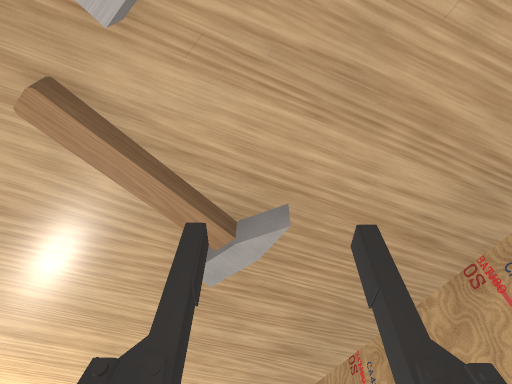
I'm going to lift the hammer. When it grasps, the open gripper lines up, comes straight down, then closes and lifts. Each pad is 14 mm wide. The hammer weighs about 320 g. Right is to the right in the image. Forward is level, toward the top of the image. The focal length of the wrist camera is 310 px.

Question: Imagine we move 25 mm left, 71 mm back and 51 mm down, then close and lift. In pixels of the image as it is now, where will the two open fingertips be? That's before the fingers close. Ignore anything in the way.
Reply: (191, 251) and (282, 252)

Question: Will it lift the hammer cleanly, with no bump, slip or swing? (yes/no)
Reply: yes
